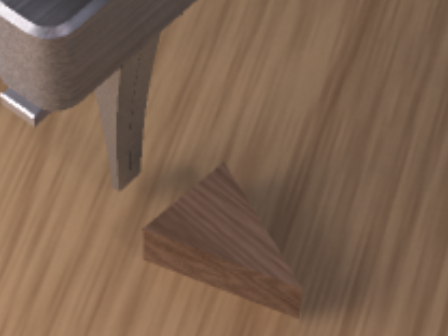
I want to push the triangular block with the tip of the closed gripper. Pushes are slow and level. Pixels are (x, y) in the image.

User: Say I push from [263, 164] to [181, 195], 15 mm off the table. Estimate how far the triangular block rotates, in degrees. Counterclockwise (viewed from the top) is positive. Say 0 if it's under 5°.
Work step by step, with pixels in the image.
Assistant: In the image, it goes mostly left.
The center of mass is at [221, 241]. Projected to the push's height, it's at [221, 236].
The push's line passes above the center of mass.
Pushing left, above the center of mass, turns it counterclockwise.
Answer: 40
